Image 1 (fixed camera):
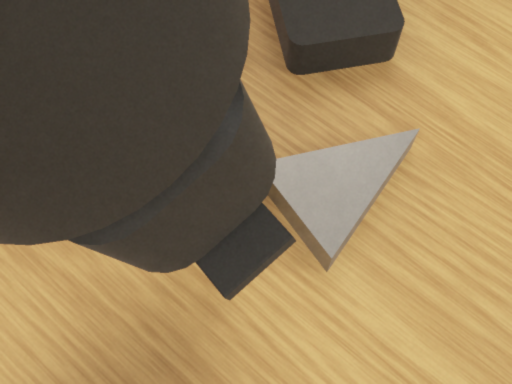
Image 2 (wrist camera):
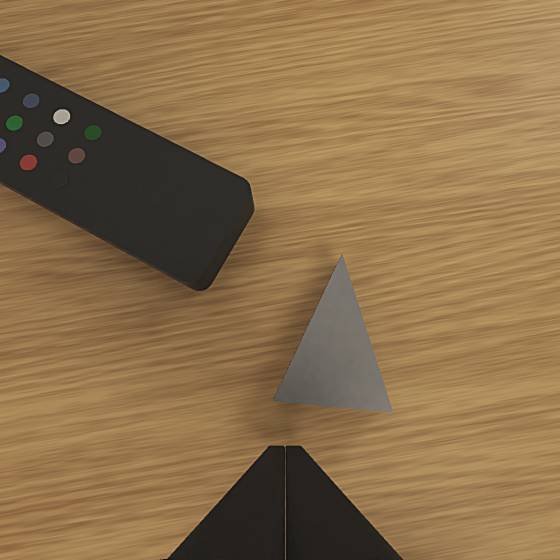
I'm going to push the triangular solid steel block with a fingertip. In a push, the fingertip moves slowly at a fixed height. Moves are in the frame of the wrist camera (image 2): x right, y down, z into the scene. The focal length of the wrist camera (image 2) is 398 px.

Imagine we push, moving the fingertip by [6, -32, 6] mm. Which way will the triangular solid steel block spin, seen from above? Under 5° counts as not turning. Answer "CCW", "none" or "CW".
CW

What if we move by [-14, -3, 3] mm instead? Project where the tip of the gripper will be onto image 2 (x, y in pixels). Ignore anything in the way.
[250, 440]
